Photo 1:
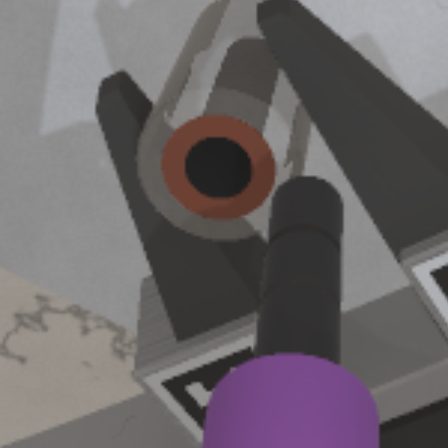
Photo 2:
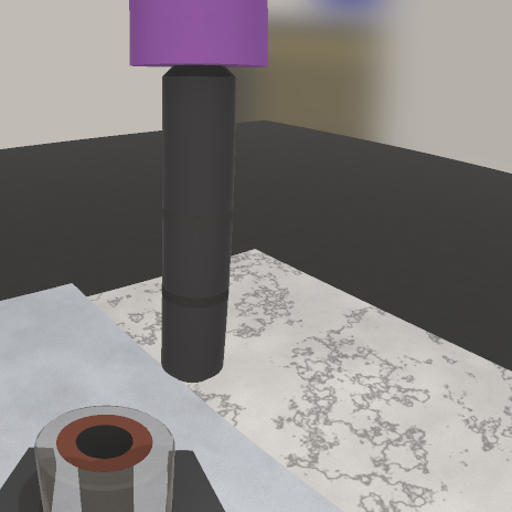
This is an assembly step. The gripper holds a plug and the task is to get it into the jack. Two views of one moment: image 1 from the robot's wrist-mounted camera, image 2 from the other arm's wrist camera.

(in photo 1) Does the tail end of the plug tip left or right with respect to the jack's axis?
Right

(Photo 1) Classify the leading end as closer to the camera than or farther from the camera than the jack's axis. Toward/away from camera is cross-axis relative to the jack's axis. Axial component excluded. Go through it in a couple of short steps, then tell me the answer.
Photo 1: leading end at [307, 201], jack at [218, 168]
Photo 2: leading end at [191, 370], jack at [104, 441]
Let g be the gap along the axis, d the offset away from photo 1's camera, and s the offset to the right in photo 1
s ≈ 8.8 mm
In photo 1 it looks 0.4 mm out along the axis: 0.44 g + 0.9 d - 0.07 s = 0.4
In photo 2 it looks 6.9 mm out along the axis: 0.79 g - 0.43 d - 0.44 s = 6.9
Solving: g = 11.3 mm, d = -4.4 mm
So: Closer

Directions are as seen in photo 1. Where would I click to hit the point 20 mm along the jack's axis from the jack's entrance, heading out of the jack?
[187, 266]

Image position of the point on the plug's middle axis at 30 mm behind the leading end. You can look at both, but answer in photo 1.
[292, 421]

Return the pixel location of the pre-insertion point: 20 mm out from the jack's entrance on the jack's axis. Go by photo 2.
[99, 284]

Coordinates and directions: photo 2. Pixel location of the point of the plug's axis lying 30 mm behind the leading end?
[199, 65]

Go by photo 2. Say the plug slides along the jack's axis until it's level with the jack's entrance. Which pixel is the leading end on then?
[187, 453]

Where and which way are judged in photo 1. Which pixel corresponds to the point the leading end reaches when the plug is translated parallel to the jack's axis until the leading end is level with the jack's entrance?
[315, 149]

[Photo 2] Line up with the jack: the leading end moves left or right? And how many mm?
Left, 9.5 mm

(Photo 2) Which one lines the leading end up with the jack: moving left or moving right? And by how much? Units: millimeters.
Left, 9.5 mm

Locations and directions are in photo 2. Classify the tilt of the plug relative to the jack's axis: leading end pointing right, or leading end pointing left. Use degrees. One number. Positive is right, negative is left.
0
